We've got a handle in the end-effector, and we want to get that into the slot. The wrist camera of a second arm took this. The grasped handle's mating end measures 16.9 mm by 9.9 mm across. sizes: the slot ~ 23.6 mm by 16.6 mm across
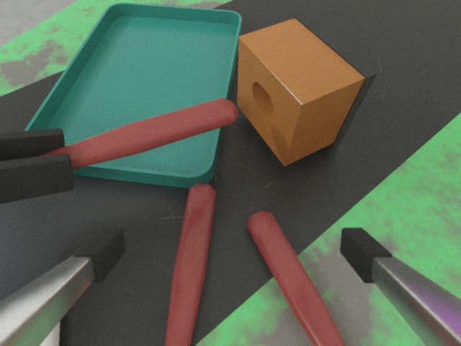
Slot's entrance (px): (262, 99)
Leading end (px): (233, 108)
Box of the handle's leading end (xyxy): [229, 101, 238, 116]
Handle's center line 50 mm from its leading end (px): (146, 134)
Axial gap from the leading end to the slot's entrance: 0.0212 m
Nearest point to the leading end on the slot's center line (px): (231, 112)
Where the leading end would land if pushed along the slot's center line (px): (265, 96)
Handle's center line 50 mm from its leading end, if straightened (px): (148, 142)
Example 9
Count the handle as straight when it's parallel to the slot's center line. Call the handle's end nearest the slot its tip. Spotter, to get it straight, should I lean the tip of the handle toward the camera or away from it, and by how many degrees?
Toward the camera, 5°
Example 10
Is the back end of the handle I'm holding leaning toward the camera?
Yes.
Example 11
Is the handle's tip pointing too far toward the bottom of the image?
Yes
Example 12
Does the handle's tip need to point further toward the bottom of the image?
No
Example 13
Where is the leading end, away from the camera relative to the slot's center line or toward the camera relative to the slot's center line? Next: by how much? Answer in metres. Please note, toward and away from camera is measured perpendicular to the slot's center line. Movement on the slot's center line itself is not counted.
Toward, 0.0055 m
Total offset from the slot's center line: 0.0056 m
